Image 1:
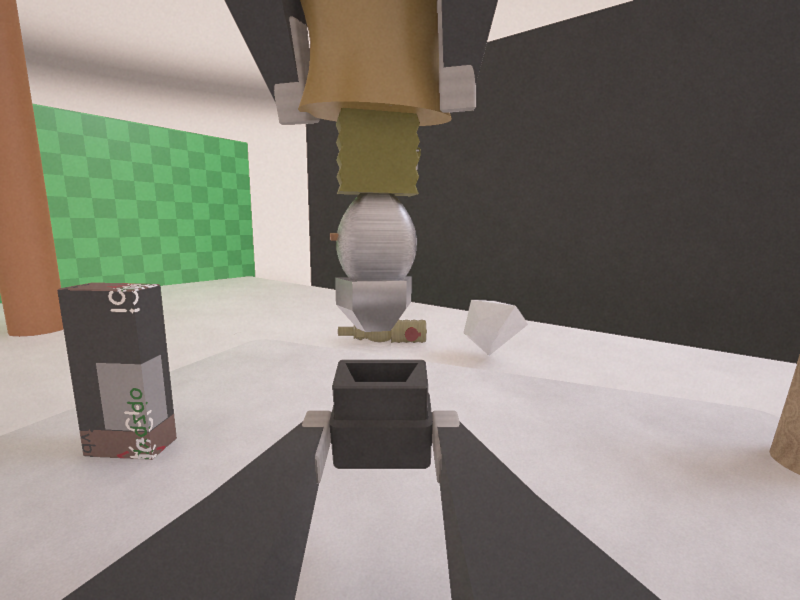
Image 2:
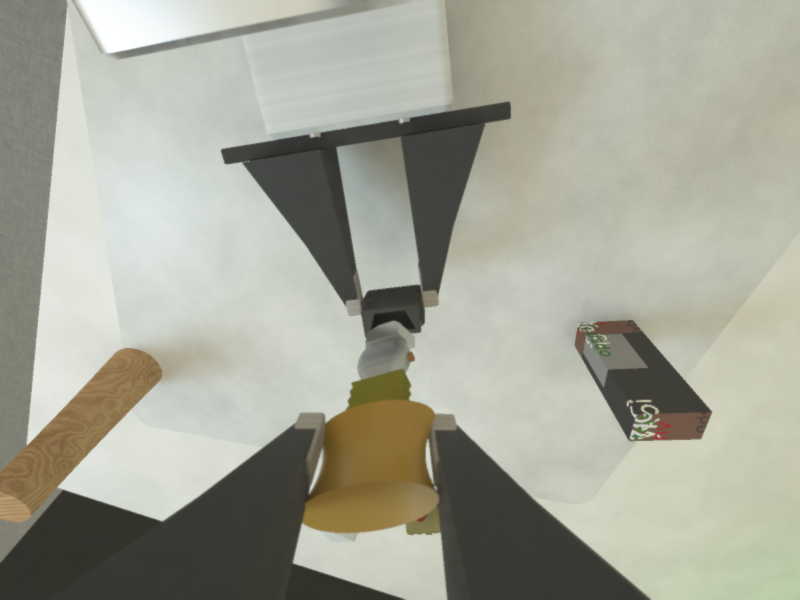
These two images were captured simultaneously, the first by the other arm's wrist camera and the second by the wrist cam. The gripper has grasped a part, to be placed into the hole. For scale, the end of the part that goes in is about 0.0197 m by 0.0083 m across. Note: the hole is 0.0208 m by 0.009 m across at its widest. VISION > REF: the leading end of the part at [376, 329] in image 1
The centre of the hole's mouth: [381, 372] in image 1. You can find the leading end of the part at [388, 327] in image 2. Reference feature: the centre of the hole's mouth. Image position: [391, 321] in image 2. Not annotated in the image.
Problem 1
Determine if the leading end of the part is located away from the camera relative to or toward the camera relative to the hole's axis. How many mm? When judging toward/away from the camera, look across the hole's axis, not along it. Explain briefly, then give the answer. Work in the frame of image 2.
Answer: Image 2: tip at [388, 327], hole at [391, 321]
Image 1: tip at [376, 329], hole at [381, 372]
Let g be the gap along the axis, d the offset away from image 2's camera, and s the offset to the right in image 2
s ≈ -0.6 mm
In image 2 it looks 2.3 mm out along the axis: 0.36 g + 0.93 d = 2.3
In image 1 it looks 10.6 mm out along the axis: 0.83 g + 0.51 d + 0.24 s = 10.6
Solving: g = 15.0 mm, d = -3.3 mm
Answer: 3.3 mm toward
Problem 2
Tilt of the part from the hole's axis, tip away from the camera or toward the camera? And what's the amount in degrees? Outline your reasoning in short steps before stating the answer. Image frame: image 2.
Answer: Tip at [388, 327]
50 mm back along its center line: [376, 425]
If it were straight, that would be at [371, 392]
The difference has a component of 33.4 px away from the camera
At about 3.07 px/mm, that's 33.4 / 3.07 = 10.9 mm
Its back end leans asin(10.9 / 50) = 13° that way, so its tip points toward the camera
Answer: 13° toward
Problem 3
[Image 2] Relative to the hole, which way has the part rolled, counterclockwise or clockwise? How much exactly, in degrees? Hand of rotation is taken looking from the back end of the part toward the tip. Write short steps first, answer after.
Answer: Across its tip, its midline runs from [377, 330] to [398, 323]
Matched to the hole, that would run from [376, 328] to [399, 325]
So it's rolled about 13° counterclockwise
Answer: 13° counterclockwise
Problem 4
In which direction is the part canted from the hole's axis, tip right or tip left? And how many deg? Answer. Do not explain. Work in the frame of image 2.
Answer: 4° left
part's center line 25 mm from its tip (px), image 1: [377, 228]
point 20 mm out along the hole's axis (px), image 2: [386, 339]
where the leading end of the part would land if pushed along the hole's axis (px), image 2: [391, 314]
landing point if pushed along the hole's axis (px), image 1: [378, 379]
